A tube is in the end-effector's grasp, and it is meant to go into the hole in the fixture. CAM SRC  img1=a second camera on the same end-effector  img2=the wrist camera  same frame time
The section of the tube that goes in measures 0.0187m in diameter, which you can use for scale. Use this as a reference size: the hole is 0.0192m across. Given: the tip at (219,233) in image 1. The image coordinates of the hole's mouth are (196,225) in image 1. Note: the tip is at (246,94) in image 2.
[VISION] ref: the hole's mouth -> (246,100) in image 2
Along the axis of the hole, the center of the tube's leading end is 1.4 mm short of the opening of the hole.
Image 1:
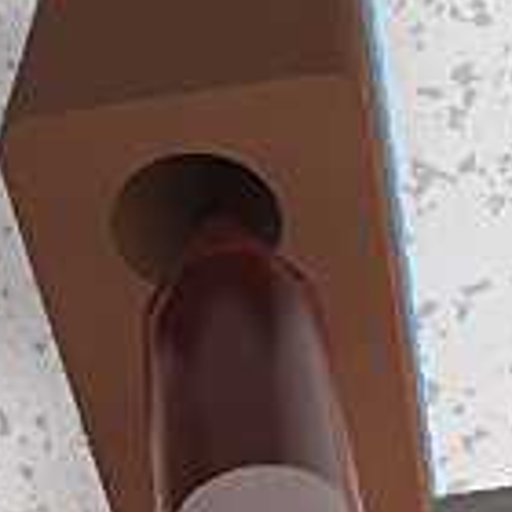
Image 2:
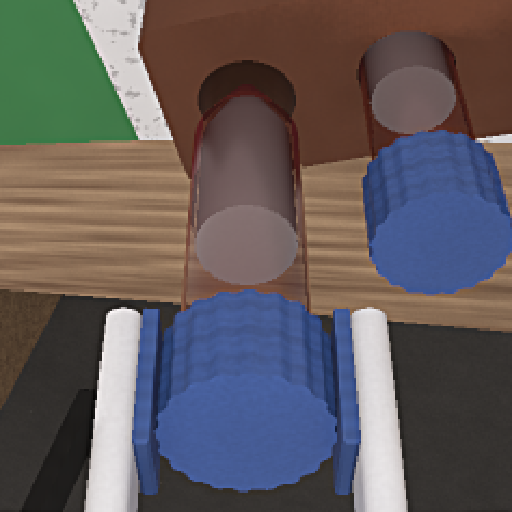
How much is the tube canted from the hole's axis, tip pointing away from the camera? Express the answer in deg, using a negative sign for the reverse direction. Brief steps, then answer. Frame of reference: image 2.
If it were straight, the tube would be seen about 37° from end-on
It's seen about 30° from end-on
Its rear end leans 37 - 30 = 7° towards the camera, so its tip points away from the camera
Final answer: 7
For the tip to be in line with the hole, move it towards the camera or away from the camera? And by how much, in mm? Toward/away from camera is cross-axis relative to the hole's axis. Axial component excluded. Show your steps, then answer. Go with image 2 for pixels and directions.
Image 2: tip at (246,94), hole at (246,100)
Image 1: tip at (219,233), hole at (196,225)
Let g be the gap along the axis, d the offset away from image 2's camera, and s the offset to the right in image 2
s ≈ 0.0 mm
In image 2 it looks -1.3 mm out along the axis: 0.6 g + 0.8 d = -1.3
In image 1 it looks 2.6 mm across the axis (right is positive): -1.0 d + 0.03 s = 2.6
Solving: g = 1.3 mm, d = -2.6 mm
Final answer: Away, 2.6 mm
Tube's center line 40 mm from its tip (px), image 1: (253,479)
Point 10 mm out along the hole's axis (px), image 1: (191,277)
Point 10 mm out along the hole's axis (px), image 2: (246,132)
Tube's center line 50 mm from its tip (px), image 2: (246,259)
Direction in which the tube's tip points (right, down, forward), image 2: [0.00, -0.71, 0.71]
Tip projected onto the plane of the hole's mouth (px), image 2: (246,90)
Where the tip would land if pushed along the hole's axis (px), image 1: (219,226)
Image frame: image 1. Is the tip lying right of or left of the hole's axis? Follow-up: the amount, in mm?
Right, 2.6 mm
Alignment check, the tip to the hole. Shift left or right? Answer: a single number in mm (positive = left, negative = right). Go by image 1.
2.6
